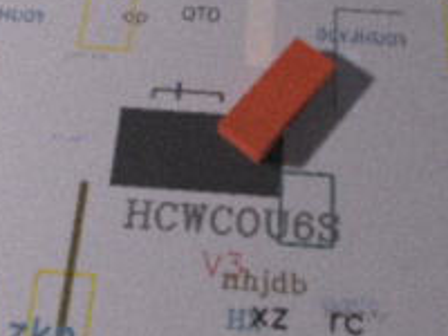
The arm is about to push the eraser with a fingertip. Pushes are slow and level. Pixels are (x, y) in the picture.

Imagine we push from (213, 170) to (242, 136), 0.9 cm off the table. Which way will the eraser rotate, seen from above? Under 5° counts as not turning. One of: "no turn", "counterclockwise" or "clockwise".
no turn
